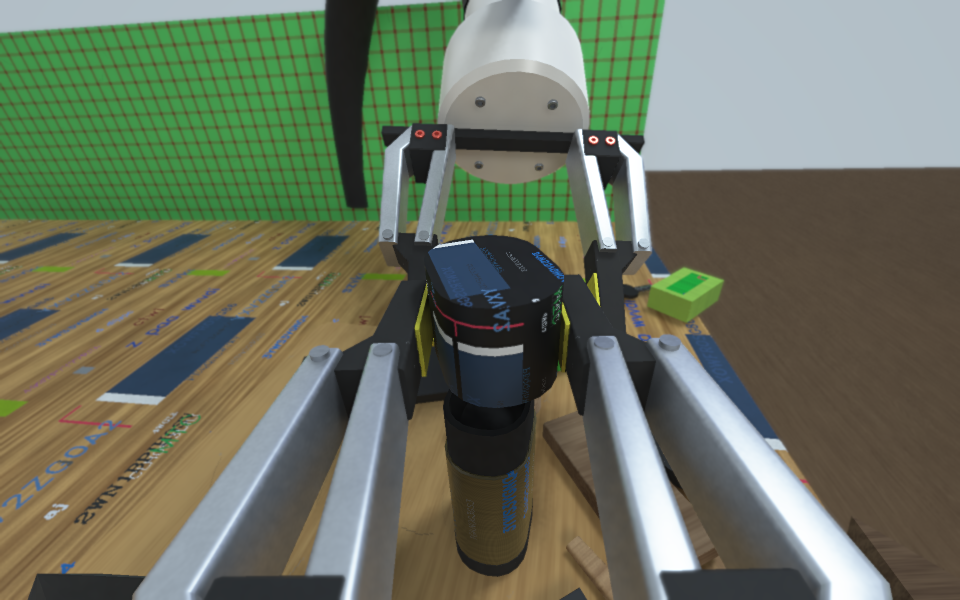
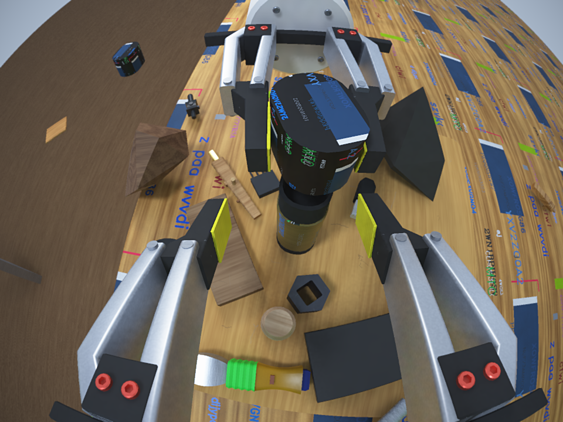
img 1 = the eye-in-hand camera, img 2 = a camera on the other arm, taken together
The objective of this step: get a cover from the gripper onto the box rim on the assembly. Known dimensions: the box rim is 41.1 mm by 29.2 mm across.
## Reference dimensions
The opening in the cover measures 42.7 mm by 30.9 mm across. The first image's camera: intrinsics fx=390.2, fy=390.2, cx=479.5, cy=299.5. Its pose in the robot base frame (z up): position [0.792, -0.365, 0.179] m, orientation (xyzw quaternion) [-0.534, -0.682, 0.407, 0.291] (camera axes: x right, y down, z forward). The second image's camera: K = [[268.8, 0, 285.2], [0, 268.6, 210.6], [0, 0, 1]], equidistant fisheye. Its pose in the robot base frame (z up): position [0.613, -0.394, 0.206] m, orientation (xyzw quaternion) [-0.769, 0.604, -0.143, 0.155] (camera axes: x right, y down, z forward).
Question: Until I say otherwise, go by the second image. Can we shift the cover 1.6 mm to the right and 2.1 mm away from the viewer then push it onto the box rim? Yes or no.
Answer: No. That move goes the wrong way. Turn the cover 32° clockwise, as seen from its top. Move the cover 1.6 mm to the right and 2.1 mm toward the viewer. Then guide it straight on.
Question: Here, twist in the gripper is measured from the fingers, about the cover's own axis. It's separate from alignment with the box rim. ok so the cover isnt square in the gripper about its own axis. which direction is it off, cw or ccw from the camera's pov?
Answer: ccw
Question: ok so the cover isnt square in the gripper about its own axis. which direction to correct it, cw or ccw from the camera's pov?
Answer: cw
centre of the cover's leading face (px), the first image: [492, 354]
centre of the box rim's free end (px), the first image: [490, 389]
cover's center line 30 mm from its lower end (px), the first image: [490, 272]
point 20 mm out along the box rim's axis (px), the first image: [489, 343]
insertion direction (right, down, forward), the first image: [0.04, 0.87, 0.50]
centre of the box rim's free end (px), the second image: [308, 176]
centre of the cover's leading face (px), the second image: [310, 154]
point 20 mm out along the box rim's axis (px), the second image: [313, 154]
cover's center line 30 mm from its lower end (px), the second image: [318, 110]
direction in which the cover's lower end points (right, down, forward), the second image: [-0.04, 0.42, 0.91]
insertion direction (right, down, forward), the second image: [-0.03, 0.41, 0.91]
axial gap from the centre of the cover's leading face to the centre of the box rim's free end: 17.2 mm
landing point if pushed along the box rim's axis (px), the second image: [306, 172]
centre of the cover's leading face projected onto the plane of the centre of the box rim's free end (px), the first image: [494, 394]
